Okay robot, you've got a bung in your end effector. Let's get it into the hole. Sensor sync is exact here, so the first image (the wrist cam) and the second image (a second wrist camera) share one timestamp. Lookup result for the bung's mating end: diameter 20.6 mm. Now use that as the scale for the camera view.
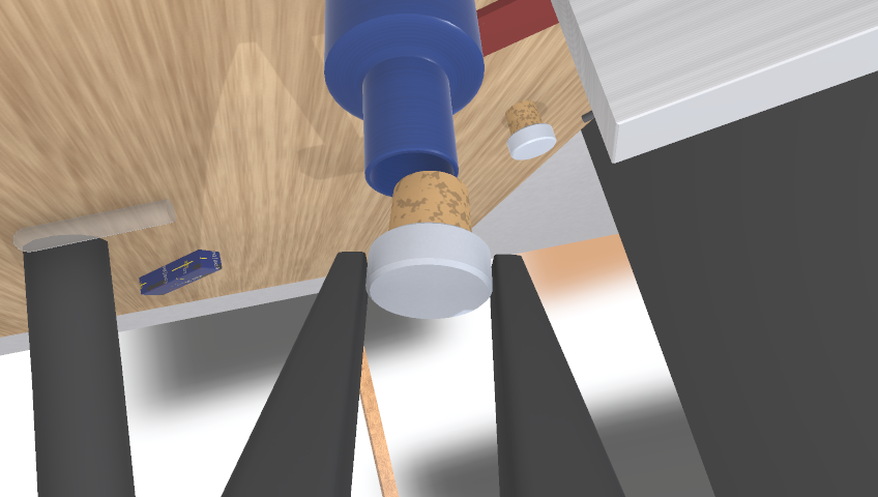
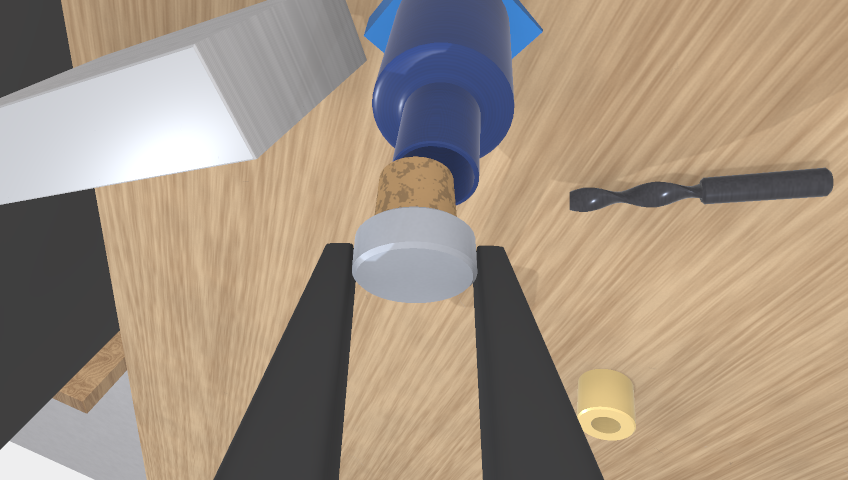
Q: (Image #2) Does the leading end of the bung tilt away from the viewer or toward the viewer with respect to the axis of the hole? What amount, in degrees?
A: toward, 9°

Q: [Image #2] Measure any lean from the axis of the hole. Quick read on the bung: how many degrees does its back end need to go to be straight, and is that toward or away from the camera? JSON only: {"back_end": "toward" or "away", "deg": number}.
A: {"back_end": "toward", "deg": 9}

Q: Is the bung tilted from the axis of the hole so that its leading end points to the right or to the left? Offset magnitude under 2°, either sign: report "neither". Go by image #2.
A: left

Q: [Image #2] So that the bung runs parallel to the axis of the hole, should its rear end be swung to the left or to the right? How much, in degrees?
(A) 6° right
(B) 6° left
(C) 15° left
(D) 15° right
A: B

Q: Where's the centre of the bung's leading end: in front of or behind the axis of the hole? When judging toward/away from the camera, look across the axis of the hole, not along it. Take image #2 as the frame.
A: in front

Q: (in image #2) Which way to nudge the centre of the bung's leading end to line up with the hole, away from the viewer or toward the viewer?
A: away
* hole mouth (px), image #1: [412, 176]
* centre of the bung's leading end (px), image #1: [430, 195]
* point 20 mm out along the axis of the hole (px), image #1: [417, 248]
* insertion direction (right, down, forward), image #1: [-0.08, -0.92, 0.39]
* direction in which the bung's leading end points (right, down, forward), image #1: [0.01, -0.85, 0.53]
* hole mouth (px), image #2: [434, 178]
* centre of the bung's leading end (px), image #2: [416, 181]
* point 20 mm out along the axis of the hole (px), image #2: [428, 232]
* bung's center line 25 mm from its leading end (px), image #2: [414, 265]
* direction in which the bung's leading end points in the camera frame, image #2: [0.01, -0.85, 0.53]
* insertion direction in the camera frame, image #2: [0.09, -0.74, 0.66]
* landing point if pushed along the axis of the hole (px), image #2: [418, 170]
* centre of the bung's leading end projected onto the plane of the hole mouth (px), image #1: [429, 180]

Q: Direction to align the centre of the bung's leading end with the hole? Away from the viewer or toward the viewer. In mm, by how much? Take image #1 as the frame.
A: toward, 2.4 mm

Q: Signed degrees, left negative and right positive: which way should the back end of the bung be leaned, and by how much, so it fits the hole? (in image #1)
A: +5°

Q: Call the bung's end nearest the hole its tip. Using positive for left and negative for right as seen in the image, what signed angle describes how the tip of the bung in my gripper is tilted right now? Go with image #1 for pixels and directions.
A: -5°
